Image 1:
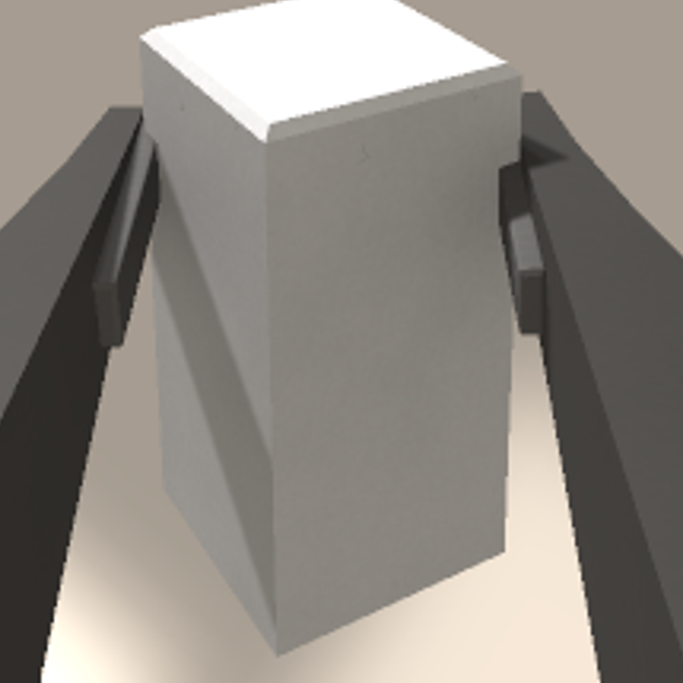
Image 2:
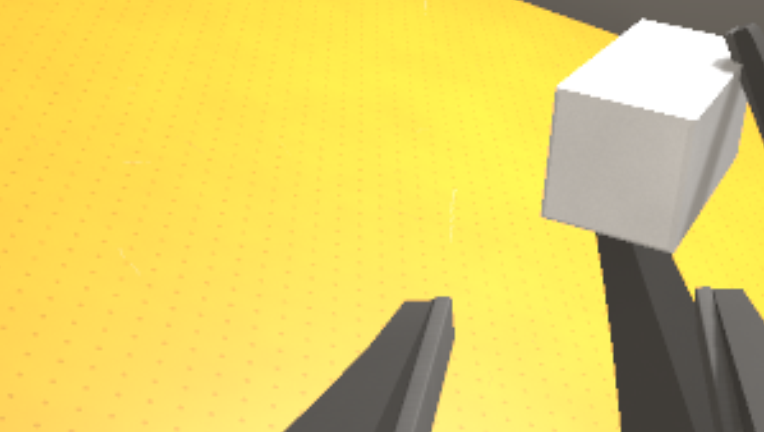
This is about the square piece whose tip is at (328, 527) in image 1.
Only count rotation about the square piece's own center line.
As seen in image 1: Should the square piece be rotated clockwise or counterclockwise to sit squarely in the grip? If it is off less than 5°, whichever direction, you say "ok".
Clockwise
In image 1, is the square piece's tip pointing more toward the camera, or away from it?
Away
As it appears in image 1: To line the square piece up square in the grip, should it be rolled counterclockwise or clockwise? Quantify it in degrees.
31° clockwise
